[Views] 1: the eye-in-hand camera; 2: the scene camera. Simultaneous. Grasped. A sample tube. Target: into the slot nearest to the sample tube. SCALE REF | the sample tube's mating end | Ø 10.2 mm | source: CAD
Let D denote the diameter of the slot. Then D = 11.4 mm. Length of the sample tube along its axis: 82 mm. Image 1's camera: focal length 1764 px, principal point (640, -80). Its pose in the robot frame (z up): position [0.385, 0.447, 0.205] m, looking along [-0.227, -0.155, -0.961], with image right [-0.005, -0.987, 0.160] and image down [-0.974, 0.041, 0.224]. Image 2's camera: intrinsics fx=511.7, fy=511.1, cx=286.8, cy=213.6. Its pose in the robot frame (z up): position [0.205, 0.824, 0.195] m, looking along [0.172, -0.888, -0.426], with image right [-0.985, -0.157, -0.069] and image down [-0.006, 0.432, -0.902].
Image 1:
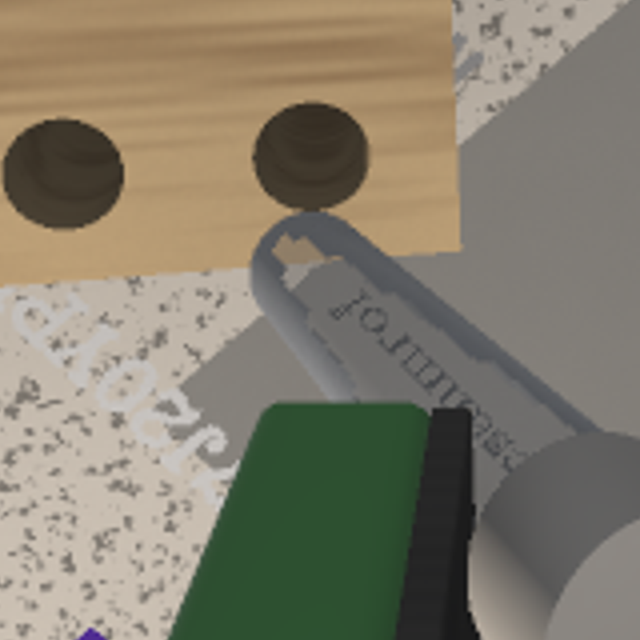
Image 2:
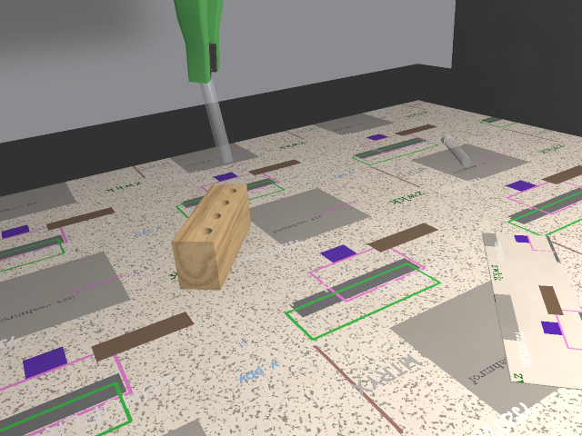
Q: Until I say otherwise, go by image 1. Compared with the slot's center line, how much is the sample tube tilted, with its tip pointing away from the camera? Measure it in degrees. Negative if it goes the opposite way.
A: 13
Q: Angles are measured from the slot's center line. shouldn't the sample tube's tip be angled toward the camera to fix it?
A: yes
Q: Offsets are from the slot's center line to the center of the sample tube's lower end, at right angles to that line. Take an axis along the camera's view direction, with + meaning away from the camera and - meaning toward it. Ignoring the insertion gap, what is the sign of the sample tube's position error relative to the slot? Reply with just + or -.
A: +
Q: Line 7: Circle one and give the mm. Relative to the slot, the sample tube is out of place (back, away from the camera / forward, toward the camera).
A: Back, away from the camera, 0.9 mm
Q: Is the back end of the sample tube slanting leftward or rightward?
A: It slants rightward.
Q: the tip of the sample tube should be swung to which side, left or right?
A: right
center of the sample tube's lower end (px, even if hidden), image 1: (307, 268)
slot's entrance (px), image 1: (311, 157)
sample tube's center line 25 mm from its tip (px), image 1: (372, 335)
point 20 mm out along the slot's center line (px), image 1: (307, 237)
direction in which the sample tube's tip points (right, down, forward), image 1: [-0.36, -0.01, 0.93]
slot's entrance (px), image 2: (229, 191)
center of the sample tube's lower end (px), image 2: (226, 162)
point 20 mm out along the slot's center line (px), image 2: (226, 168)
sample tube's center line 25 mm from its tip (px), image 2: (219, 131)
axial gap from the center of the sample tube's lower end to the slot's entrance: 24.3 mm
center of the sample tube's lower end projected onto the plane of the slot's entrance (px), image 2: (230, 191)
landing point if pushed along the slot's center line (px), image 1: (312, 166)
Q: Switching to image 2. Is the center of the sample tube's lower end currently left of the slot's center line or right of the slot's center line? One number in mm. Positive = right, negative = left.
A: 0.9
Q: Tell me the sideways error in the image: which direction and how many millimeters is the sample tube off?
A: Right, 0.9 mm
